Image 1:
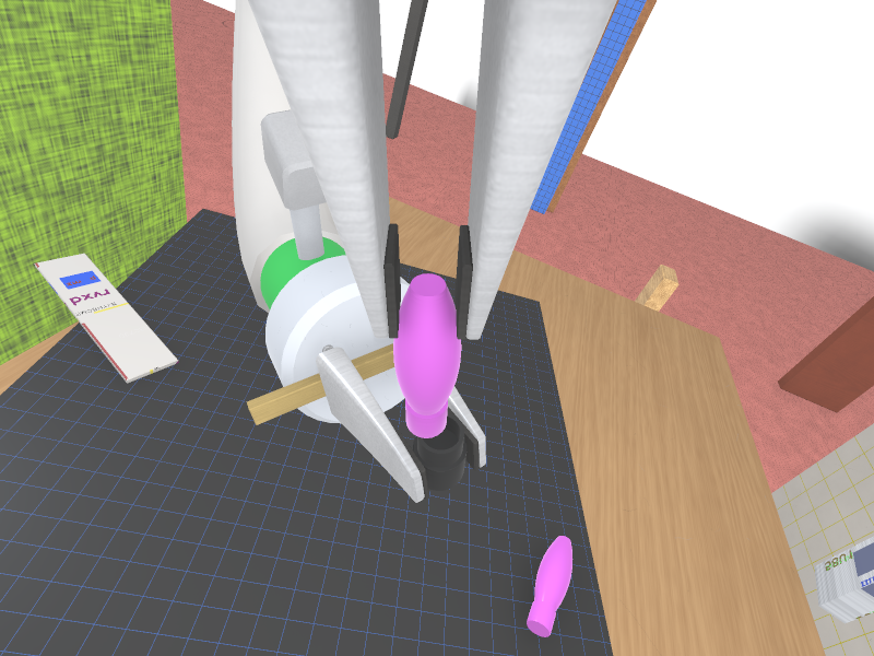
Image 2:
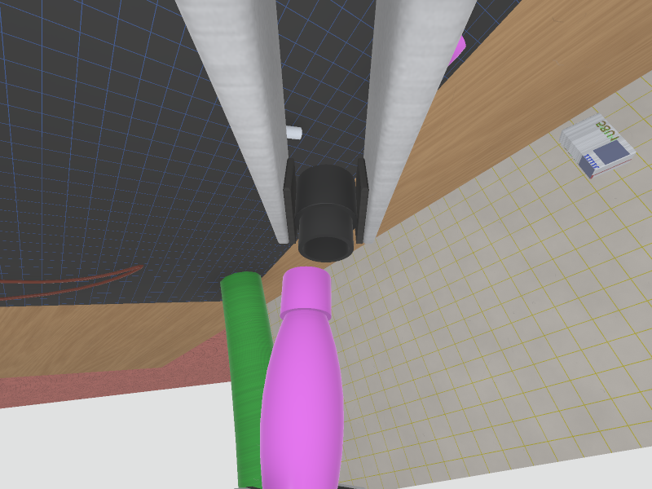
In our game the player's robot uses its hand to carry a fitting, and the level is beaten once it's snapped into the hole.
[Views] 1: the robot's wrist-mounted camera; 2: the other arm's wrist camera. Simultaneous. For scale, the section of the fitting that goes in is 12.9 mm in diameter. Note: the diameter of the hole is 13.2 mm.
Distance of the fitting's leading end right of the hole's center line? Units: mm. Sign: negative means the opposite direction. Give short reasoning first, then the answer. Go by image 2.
Tip at (307, 276), hole at (326, 249)
Gap along the axis ≈ 9.2 mm
Pushed straight in, it lands at (308, 247)
Its miss has a component of 18.0 px left
Scale that way ≈ 3.52 px/mm
Offset = 18.0 / 3.52 = 5.1 mm
So: -5.1
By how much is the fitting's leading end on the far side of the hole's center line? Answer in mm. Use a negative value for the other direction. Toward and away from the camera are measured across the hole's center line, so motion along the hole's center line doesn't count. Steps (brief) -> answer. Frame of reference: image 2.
Image 2: tip at (307, 276), hole at (326, 249)
Image 1: tip at (426, 421), hole at (440, 432)
Let g be the gap along the axis, d the offset away from image 2's camera, and s the offset to the right in image 2
s ≈ -5.1 mm
In image 2 it looks 7.4 mm out along the axis: 0.86 g + 0.51 d + 0.02 s = 7.4
In image 1 it looks 3.1 mm out along the axis: 0.52 g - 0.72 d + 0.45 s = 3.1
Solving: g = 9.2 mm, d = -0.8 mm
So: -0.8
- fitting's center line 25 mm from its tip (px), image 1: (427, 371)
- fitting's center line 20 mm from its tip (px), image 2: (304, 352)
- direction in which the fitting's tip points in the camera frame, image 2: [0.00, -0.86, 0.52]
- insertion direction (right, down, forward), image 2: [0.00, -0.86, 0.52]
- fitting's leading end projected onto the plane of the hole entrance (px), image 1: (426, 436)
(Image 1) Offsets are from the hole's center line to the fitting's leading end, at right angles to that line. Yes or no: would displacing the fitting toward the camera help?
No
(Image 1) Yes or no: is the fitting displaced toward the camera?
Yes
